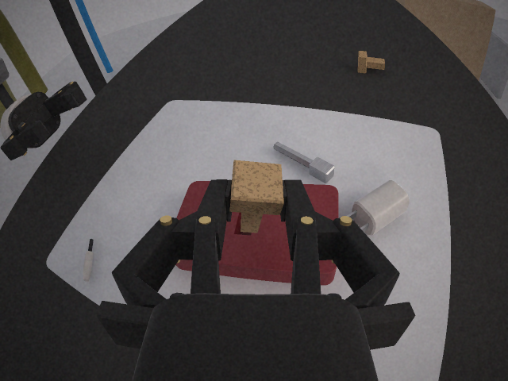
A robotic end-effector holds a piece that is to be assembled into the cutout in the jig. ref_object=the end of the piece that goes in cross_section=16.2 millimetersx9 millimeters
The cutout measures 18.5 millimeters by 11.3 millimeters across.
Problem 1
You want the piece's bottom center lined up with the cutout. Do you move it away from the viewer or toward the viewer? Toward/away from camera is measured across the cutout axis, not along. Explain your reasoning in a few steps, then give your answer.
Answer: Bottom at (249, 220), cutout at (245, 222)
Gap along the axis ≈ 25.0 mm
Pushed straight in, it lands at (256, 241)
Its miss has a component of 21.9 px toward the viewer
Scale that way ≈ 1.32 px/mm
Offset = 21.9 / 1.32 = 16.6 mm
Final answer: Away

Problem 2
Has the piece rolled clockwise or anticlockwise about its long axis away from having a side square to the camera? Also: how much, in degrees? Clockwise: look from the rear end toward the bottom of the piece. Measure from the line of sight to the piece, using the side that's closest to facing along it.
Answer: 9° anticlockwise

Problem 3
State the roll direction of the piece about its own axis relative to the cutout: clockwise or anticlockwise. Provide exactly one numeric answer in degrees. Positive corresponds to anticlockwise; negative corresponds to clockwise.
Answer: 10

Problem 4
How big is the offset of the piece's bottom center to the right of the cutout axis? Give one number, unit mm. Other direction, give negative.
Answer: 2.8

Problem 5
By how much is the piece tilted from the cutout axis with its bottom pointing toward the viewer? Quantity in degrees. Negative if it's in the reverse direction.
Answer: -8

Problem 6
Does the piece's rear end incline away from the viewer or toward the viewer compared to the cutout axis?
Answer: Toward

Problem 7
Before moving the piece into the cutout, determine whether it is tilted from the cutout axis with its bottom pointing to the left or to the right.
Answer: Left

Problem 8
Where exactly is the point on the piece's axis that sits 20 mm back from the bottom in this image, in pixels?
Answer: (253, 199)

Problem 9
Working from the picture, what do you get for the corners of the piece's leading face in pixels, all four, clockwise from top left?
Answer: (243, 208), (255, 209), (255, 232), (242, 231)

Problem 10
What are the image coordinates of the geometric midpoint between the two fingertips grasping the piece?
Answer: (256, 192)
